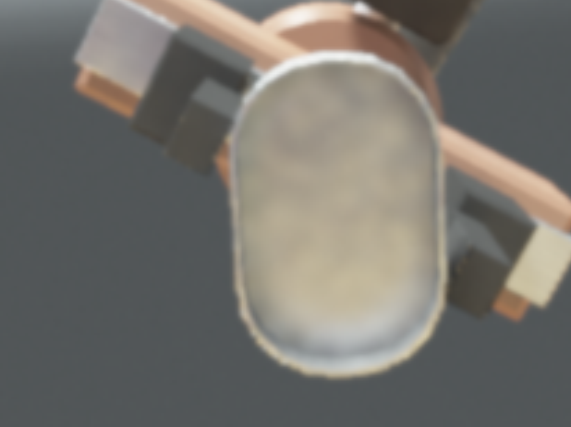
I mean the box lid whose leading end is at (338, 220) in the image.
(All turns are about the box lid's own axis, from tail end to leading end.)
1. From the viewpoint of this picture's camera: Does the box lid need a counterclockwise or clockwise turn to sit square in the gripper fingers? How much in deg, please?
Clockwise, 31°
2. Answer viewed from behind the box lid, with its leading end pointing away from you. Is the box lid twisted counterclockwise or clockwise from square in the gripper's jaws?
Clockwise
